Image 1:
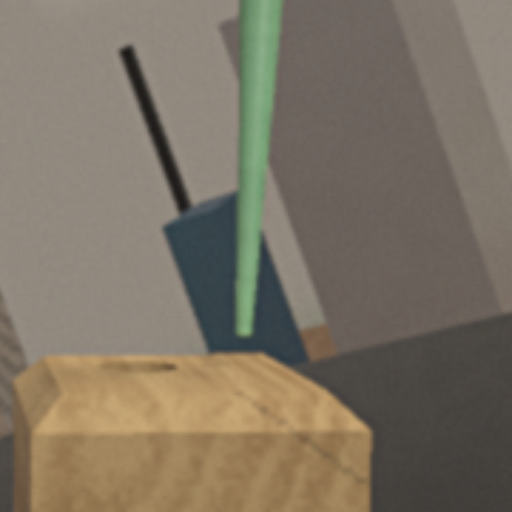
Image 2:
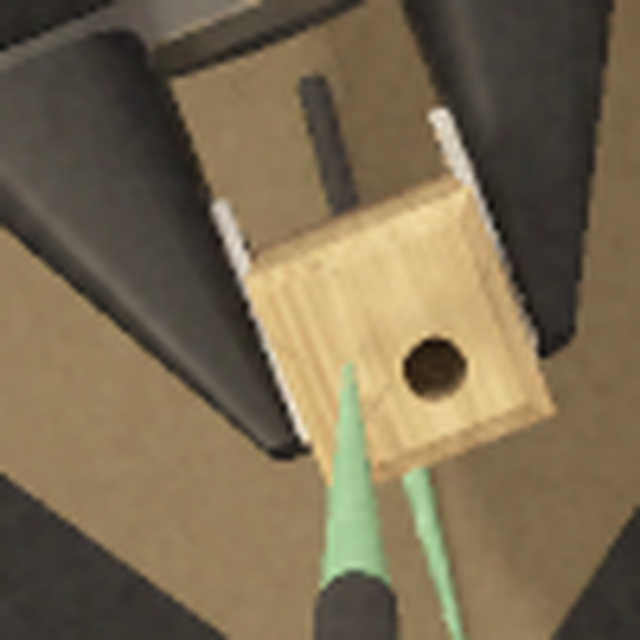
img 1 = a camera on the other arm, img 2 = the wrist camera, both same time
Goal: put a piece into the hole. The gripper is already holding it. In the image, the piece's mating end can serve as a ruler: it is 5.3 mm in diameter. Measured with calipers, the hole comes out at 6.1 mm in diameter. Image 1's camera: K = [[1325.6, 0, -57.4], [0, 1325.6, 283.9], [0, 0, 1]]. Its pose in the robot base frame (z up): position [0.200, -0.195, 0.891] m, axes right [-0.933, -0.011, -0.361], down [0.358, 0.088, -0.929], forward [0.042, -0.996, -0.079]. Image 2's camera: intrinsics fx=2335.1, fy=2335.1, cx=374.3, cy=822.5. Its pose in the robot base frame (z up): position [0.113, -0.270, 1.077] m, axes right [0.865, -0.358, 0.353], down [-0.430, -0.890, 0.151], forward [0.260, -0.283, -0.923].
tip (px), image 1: (243, 334)
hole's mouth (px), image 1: (137, 366)
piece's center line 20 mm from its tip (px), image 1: (257, 73)
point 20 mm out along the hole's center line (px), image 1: (138, 105)
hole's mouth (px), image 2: (435, 370)
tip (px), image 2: (348, 367)
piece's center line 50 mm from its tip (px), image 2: (356, 596)
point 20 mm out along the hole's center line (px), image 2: (446, 395)
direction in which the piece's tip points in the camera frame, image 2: [-0.02, -0.51, 0.86]
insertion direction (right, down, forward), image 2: [-0.02, -0.29, 0.96]
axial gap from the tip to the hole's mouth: 0.0029 m
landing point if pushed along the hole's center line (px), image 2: (348, 363)
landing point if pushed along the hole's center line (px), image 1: (243, 373)
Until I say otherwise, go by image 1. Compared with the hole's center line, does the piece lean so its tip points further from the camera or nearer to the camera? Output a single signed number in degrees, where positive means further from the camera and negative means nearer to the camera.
-13
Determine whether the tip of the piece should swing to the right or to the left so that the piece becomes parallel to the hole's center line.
right
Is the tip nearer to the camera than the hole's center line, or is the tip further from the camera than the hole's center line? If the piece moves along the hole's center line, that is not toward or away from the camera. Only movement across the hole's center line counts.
nearer
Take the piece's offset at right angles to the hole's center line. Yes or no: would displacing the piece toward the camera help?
No
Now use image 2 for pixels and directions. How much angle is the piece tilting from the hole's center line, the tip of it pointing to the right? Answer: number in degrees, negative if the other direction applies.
0
